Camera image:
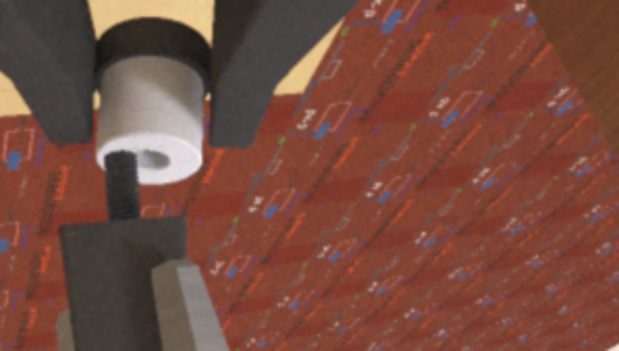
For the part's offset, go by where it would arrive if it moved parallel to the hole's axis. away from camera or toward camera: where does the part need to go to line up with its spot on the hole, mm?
away from camera, 9 mm
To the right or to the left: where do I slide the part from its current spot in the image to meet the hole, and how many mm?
To the right, 5 mm
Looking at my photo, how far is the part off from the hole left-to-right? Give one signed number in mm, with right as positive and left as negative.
-5 mm
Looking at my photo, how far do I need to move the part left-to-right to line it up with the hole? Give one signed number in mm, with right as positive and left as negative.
+5 mm
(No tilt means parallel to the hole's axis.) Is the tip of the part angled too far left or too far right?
Too far left
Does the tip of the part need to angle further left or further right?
Further right
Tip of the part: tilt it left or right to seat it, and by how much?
Right by 7°
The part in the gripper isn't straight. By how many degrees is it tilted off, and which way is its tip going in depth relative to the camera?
5°, tip toward the camera
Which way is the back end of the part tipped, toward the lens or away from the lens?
Away from the lens
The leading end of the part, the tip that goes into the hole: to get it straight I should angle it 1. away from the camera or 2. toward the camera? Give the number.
1
